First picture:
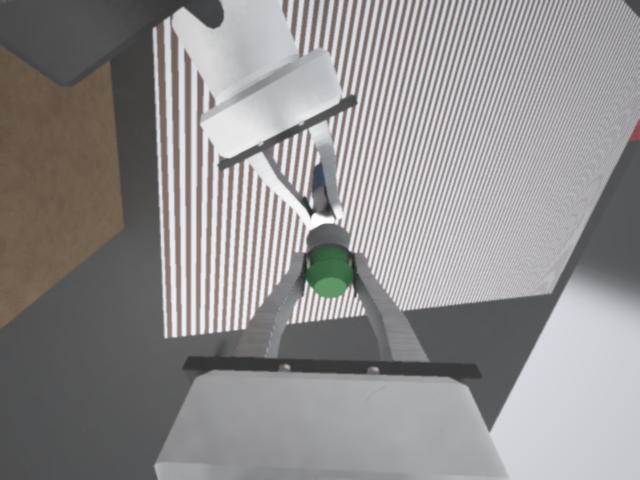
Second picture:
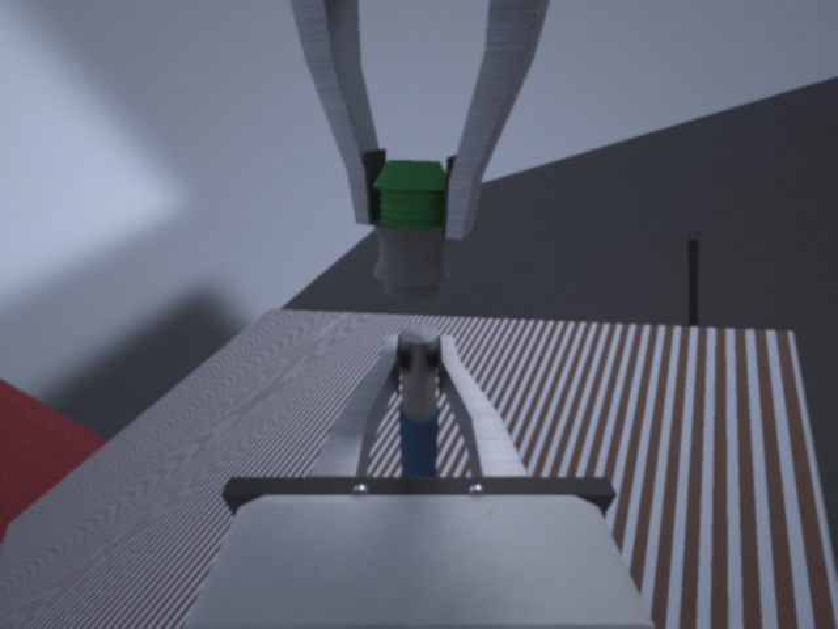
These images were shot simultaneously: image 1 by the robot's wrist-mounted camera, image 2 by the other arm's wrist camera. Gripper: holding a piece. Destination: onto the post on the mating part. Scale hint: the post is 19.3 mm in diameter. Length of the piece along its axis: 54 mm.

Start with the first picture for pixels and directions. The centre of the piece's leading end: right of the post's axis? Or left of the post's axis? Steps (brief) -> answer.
Leading end at [327, 235], post at [322, 220]
Gap along the axis ≈ 22.0 mm
Pushed straight on, it lands at [327, 221]
Its miss has a component of 4.7 px right
Scale that way ≈ 1.13 px/mm
Offset = 4.7 / 1.13 = 4.2 mm
=> Right

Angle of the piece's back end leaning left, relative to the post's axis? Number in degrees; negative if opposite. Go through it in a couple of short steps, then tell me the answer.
Leading end at [327, 235]
50 mm back along its center line: [330, 283]
If it were straight, that would be at [329, 278]
The difference has a component of 0.5 px right
At about 1.56 px/mm, that's 0.5 / 1.56 = 0.3 mm
Its back end leans asin(0.3 / 50) = 0° that way
=> 0

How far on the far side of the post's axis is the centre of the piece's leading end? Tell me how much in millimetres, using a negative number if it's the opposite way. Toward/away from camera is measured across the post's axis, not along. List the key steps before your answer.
The first picture: leading end at [327, 235], post at [322, 220]
The second picture: leading end at [411, 289], post at [419, 332]
Let g be the gap along the axis, d the offset away from the first picture's camera, and s the offset to the right in the first picture
s ≈ 4.1 mm
In the first picture it looks 11.9 mm out along the axis: 0.5 g + 0.87 d - 0.02 s = 11.9
In the second picture it looks 19.8 mm out along the axis: 0.83 g + 0.51 d + 0.21 s = 19.8
Solving: g = 22.2 mm, d = 1.0 mm
=> 1.0

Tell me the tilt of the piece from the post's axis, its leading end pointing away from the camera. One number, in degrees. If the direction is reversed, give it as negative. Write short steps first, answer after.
If it were straight, the piece would be seen about 34° from end-on
It's seen about 38° from end-on
Its back end leans 38 - 34 = 4° farther from the camera, so its leading end points closer to the camera
=> -4
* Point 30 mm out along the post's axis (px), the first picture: [322, 239]
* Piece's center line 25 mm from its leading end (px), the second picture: [412, 236]
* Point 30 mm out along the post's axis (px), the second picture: [419, 276]
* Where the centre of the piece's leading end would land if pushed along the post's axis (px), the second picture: [412, 329]

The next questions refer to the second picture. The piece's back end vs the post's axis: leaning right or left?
Right

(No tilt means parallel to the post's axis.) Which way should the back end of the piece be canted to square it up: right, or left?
It should be canted left.
